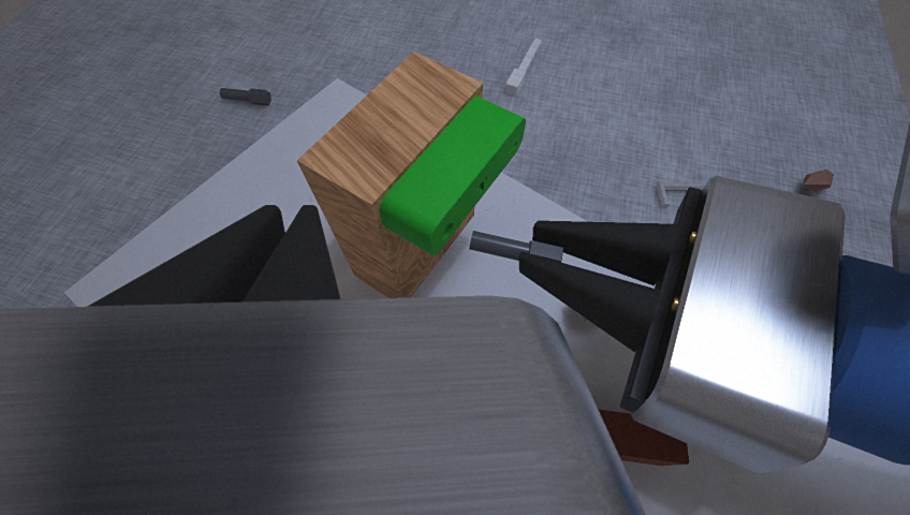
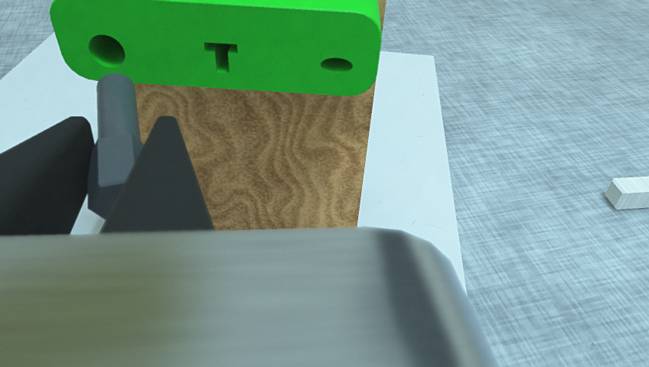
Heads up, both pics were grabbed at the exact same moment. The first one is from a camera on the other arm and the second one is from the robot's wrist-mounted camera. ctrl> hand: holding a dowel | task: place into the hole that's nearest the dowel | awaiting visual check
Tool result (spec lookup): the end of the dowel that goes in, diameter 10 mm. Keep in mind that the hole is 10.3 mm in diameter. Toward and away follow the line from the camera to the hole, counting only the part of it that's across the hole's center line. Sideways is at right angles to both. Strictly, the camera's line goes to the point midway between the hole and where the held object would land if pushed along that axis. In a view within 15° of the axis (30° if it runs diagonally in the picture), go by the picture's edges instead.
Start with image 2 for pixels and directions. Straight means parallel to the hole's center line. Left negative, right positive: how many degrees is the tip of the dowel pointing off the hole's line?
-17°
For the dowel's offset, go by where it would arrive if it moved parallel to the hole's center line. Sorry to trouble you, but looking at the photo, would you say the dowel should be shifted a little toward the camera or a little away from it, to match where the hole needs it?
toward
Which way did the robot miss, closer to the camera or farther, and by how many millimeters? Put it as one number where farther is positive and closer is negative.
+0.8 mm
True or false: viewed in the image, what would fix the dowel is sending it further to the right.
False
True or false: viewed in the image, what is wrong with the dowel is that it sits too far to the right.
True
